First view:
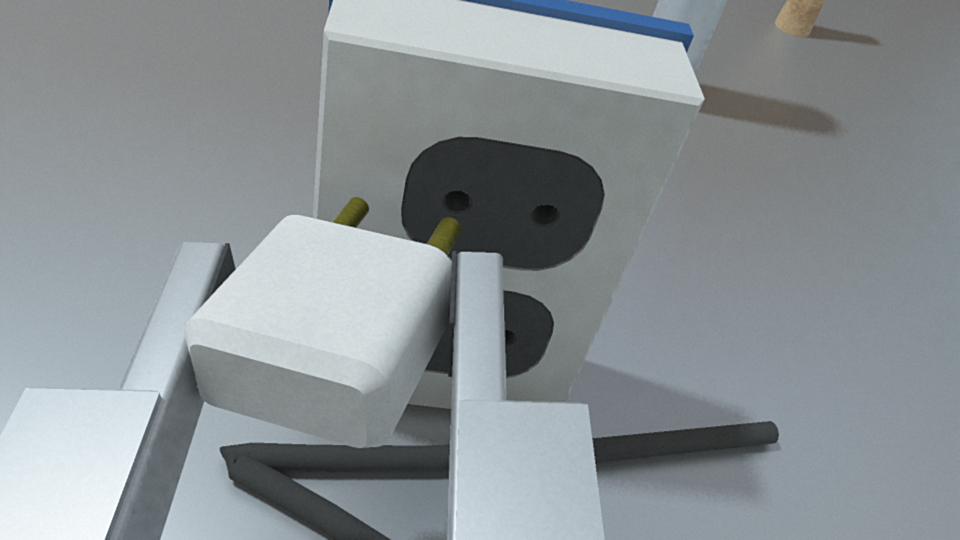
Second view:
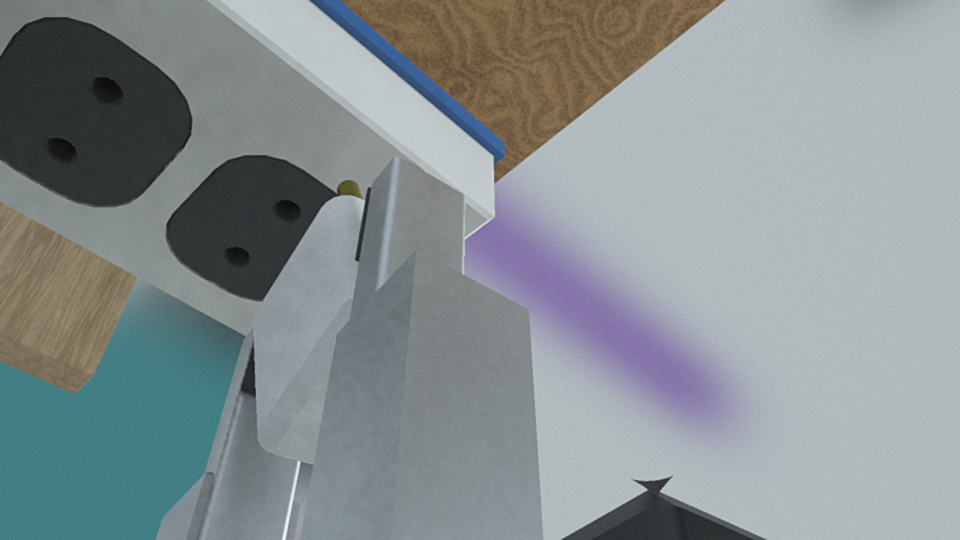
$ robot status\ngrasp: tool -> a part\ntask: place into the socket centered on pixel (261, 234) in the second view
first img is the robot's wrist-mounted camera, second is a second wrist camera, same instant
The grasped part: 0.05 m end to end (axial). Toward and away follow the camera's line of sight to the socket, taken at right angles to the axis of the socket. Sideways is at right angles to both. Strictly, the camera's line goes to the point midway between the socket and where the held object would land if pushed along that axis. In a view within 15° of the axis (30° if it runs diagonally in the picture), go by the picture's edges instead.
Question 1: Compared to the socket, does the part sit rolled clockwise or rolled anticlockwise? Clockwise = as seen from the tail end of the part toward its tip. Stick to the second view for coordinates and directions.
Anticlockwise

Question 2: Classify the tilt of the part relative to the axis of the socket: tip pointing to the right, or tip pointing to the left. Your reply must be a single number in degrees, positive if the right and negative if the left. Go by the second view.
-11

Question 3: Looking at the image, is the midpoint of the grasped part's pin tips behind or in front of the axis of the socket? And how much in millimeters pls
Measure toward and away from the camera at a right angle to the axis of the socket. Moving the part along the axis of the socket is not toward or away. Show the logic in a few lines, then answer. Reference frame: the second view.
The second view: tip at [323, 227], socket at [261, 234]
The first view: tip at [405, 215], socket at [501, 209]
Let g be the gap along the axis, d the offset away from the second view's camera, and s the offset to the right in the second view
s ≈ 11.7 mm
In the second view it looks -5.0 mm out along the axis: 0.69 g + 0.72 d - 0.04 s = -5.0
In the first view it looks -18.8 mm across the axis (right is positive): 0.98 d - 0.19 s = -18.8
Solving: g = 11.1 mm, d = -16.9 mm
Answer: 16.9 mm in front

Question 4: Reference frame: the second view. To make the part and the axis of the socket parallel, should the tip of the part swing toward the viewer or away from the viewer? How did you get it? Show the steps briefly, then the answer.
Tip at [323, 227]
30 mm back along its center line: [341, 316]
If it were straight, that would be at [297, 343]
The difference has a component of 29.5 px toward the viewer
At about 3.92 px/mm, that's 29.5 / 3.92 = 7.5 mm
Its tail end leans asin(7.5 / 30) = 14° that way, so its tip points away from the viewer
Answer: Toward
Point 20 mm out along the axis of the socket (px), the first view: [503, 274]
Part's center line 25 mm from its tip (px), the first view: [351, 291]
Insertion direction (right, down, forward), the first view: [0.00, -0.69, 0.72]
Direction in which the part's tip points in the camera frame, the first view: [0.29, -0.57, 0.77]
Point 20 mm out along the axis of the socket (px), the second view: [240, 301]
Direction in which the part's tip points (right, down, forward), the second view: [-0.26, -0.54, 0.80]
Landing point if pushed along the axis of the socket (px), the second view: [331, 192]
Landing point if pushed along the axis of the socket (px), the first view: [408, 181]
